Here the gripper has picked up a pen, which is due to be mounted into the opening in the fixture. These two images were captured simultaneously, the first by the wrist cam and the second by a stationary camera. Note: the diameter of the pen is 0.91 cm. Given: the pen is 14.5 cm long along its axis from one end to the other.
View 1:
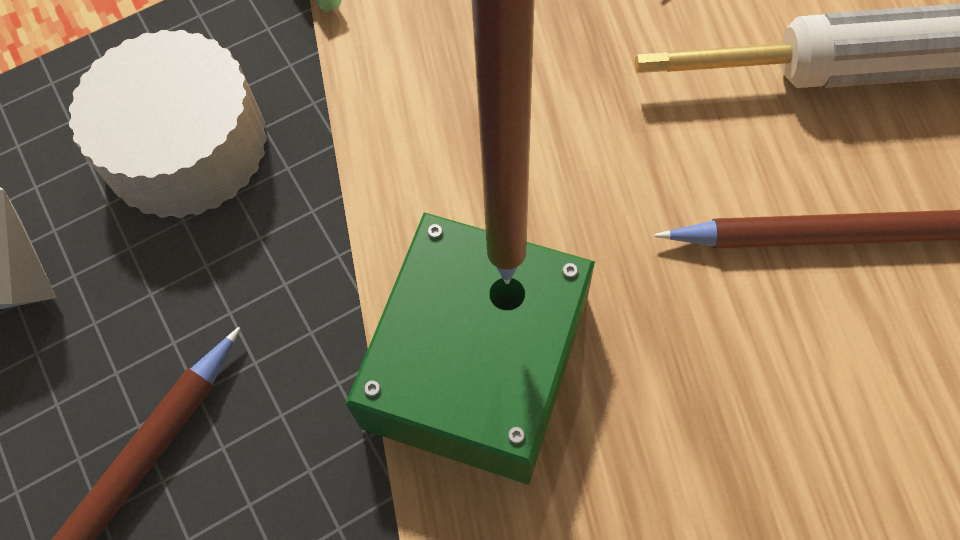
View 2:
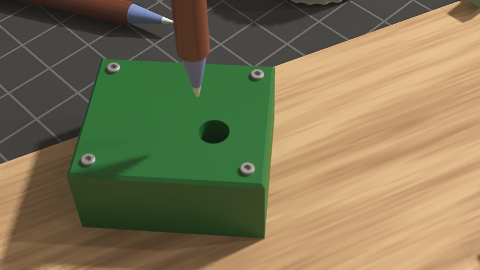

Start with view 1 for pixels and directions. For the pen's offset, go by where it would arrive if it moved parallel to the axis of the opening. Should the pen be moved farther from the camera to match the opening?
Yes
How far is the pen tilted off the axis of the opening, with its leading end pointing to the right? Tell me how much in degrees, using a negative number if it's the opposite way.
0
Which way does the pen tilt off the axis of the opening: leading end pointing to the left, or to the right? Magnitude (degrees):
0°
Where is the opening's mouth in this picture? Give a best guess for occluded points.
x=507, y=293
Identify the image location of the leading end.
x=507, y=282
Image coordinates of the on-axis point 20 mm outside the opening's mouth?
x=506, y=262
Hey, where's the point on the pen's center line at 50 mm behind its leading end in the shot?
x=505, y=181
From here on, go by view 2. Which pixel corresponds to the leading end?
x=197, y=96
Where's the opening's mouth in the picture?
x=214, y=131
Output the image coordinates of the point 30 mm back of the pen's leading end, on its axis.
x=190, y=15
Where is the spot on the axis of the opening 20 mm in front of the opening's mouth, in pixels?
x=210, y=86
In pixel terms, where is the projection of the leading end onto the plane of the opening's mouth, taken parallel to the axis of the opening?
x=201, y=134
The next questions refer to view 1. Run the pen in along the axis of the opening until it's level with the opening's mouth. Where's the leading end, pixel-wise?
x=507, y=307
